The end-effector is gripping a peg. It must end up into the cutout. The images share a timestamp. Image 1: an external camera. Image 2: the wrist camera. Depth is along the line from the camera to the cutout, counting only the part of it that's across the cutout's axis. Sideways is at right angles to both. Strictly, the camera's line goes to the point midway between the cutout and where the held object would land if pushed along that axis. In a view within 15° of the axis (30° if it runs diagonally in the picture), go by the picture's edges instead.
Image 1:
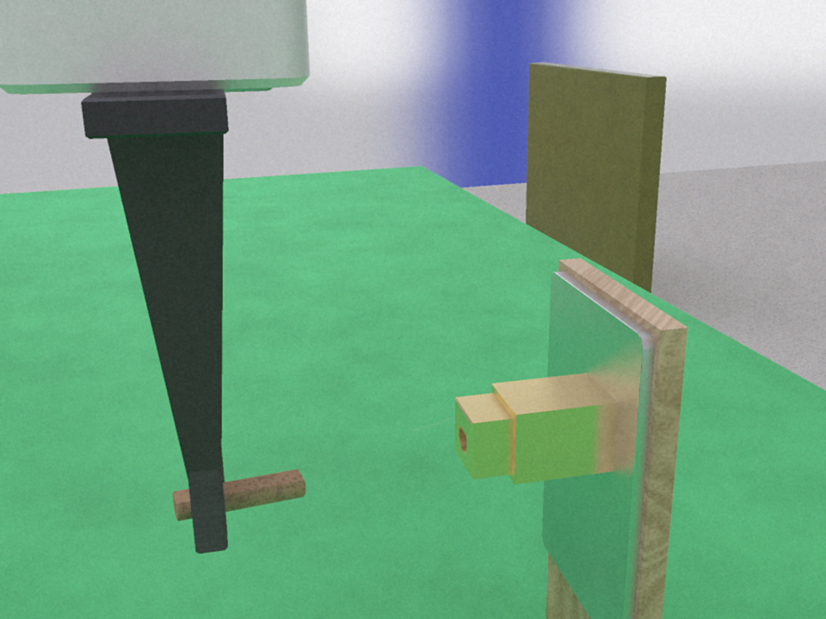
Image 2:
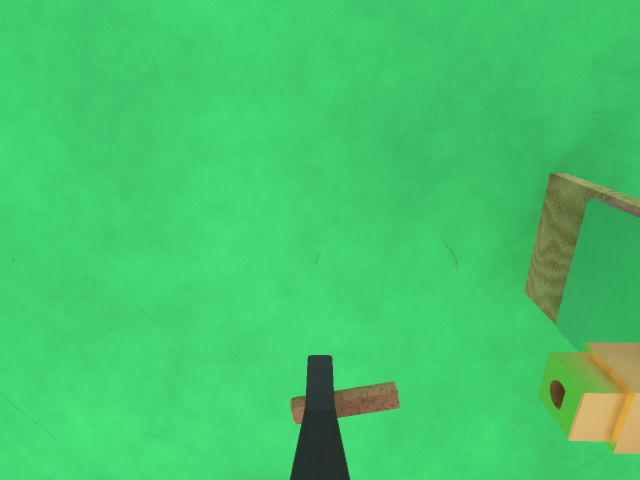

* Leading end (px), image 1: (301, 481)
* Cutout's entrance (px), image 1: (462, 437)
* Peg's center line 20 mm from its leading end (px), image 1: (223, 496)
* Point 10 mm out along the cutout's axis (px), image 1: (426, 442)
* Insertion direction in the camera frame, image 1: [0.97, -0.09, 0.20]
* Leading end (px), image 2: (397, 394)
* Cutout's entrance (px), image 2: (557, 394)
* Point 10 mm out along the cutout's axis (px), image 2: (522, 394)
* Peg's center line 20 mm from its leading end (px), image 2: (331, 405)
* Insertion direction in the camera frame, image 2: [1.00, 0.00, -0.01]
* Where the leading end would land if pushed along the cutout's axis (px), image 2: (546, 395)
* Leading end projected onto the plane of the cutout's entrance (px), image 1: (467, 460)
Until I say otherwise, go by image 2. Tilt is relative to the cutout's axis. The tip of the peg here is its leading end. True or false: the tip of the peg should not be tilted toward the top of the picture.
True
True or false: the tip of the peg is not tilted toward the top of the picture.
False
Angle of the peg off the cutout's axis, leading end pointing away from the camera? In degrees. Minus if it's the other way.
-5
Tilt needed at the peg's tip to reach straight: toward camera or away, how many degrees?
Away, 5°
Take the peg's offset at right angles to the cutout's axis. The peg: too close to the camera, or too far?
Too far
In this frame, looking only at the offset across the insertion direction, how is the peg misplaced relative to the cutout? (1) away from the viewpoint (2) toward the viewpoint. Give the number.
1
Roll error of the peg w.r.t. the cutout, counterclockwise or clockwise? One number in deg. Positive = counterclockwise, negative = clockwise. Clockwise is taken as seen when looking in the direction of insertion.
0
